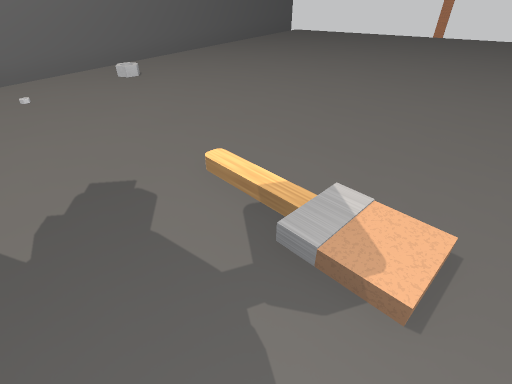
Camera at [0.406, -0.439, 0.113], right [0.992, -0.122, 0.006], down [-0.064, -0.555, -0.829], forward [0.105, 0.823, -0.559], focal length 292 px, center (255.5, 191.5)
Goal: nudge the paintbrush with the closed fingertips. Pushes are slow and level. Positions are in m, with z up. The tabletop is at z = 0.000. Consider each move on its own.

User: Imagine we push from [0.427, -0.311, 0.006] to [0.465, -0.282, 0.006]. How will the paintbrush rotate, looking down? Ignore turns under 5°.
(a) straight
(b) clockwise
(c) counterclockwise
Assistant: b

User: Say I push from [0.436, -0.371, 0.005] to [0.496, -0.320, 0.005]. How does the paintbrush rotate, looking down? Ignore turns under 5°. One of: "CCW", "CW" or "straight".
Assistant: CCW

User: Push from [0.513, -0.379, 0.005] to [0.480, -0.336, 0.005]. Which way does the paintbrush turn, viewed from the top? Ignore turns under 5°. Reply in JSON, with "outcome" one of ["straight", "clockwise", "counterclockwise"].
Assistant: {"outcome": "straight"}

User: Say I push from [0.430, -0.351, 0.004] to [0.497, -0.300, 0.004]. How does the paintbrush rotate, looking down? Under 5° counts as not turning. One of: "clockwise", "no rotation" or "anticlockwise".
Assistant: anticlockwise

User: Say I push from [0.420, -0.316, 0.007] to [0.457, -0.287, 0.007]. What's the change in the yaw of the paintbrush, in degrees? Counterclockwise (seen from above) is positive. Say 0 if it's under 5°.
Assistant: -22

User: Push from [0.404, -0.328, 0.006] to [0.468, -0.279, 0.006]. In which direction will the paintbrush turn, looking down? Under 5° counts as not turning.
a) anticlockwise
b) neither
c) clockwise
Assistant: c

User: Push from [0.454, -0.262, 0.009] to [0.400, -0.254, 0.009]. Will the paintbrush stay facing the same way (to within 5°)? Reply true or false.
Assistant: false

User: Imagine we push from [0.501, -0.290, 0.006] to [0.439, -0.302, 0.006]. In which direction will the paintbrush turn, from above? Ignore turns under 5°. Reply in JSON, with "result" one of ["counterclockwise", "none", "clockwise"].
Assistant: {"result": "counterclockwise"}
